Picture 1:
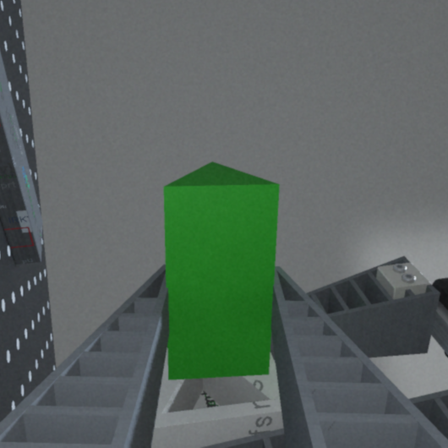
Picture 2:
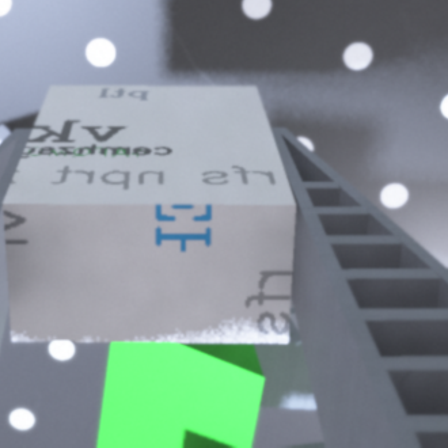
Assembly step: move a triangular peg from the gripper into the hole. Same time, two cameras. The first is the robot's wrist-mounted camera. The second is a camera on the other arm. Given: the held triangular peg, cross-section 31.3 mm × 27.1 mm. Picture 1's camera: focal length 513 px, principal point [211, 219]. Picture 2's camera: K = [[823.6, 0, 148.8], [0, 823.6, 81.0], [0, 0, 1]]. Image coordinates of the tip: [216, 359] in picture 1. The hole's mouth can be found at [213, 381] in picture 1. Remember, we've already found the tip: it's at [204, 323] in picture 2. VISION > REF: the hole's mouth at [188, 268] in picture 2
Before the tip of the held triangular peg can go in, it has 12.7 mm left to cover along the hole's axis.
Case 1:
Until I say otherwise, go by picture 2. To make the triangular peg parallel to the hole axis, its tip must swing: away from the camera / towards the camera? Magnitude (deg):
1 degree towards

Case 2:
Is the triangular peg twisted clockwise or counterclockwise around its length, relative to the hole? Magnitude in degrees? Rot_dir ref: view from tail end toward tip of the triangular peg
5 degrees clockwise

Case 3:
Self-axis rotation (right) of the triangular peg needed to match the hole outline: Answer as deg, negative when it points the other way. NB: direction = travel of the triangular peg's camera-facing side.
-5

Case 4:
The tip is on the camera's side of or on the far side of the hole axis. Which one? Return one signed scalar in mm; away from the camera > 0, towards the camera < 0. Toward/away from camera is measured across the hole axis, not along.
+0.4

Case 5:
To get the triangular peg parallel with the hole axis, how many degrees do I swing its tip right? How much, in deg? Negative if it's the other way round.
-7

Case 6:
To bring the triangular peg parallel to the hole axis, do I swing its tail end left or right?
Right

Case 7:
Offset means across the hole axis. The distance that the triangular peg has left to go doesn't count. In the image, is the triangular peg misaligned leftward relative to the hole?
No

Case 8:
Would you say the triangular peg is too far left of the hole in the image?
No
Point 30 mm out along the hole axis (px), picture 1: [216, 310]
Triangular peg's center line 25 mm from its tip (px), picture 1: [216, 291]
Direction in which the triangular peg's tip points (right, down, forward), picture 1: [-0.01, 0.94, 0.34]
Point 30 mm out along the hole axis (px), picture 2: [186, 396]
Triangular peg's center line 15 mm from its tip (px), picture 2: [193, 385]
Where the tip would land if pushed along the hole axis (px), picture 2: [205, 268]
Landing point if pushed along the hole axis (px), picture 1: [214, 388]

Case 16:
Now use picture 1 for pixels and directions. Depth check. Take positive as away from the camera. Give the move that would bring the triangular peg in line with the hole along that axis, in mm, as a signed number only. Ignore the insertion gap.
+3.3

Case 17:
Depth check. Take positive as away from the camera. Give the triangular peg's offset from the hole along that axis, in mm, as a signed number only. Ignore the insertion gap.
-3.3

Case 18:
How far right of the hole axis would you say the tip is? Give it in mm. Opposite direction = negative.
+0.5

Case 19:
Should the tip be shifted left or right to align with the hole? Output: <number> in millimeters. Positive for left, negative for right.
+0.5
